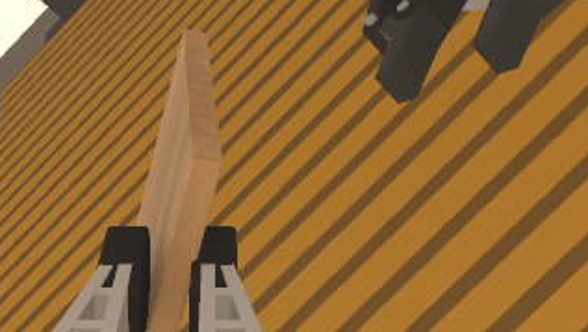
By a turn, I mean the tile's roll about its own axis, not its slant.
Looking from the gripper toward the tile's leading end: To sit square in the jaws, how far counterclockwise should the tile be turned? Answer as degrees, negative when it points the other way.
13.5
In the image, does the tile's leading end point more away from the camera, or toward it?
Away
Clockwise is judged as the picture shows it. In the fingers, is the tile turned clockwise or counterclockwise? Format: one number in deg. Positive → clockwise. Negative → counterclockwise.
13.5
